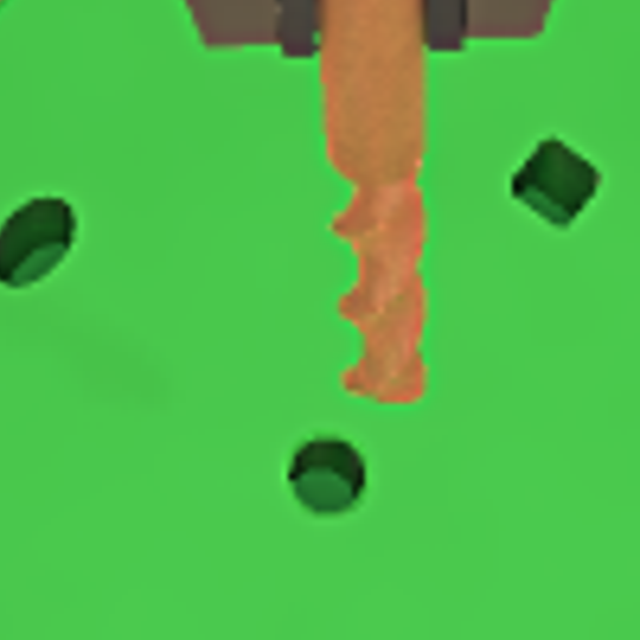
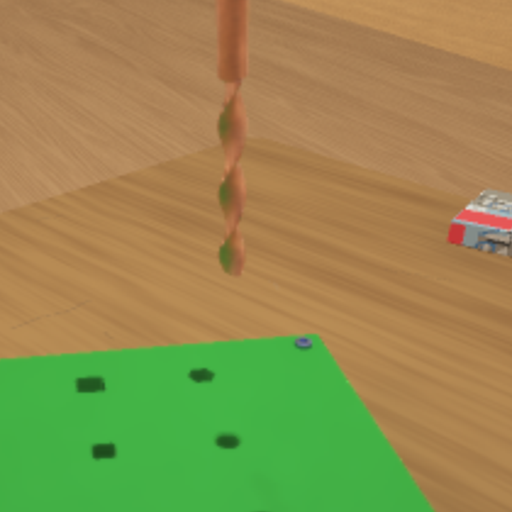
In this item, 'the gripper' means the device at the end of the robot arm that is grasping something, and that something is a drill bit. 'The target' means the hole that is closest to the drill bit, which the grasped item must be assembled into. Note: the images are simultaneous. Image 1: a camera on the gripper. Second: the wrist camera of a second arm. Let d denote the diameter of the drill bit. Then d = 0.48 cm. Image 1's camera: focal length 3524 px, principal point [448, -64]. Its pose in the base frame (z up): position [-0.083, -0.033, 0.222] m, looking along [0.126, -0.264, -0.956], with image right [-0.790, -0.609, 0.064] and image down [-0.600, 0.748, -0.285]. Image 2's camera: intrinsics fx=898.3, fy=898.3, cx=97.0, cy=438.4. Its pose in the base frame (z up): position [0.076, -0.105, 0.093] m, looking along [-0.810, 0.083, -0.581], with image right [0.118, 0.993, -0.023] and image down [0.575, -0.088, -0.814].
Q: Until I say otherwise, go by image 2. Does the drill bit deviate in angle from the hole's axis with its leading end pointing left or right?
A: Right

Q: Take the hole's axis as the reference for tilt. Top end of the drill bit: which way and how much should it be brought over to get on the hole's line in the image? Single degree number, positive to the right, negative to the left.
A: 3°

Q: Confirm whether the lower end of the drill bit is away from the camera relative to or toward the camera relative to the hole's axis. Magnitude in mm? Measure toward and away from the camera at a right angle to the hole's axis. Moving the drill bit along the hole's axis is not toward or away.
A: Away, 1.2 mm

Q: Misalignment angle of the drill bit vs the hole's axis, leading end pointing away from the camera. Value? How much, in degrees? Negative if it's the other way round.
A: 9

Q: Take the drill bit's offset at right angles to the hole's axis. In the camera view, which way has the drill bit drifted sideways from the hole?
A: To the left

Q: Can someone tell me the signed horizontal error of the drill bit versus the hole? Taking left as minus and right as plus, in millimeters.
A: -1.6 mm
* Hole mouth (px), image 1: [327, 473]
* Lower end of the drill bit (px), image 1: [383, 384]
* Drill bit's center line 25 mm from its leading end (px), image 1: [378, 224]
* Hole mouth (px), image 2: [227, 439]
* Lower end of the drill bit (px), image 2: [231, 271]
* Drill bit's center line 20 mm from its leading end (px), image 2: [232, 169]
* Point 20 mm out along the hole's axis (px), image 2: [234, 354]
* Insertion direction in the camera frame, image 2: [0.02, 0.81, 0.58]
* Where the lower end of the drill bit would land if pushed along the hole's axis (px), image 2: [220, 436]
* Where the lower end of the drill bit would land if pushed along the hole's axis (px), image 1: [357, 473]

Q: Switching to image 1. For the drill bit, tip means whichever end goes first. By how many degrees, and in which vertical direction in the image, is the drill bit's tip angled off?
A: 9° down
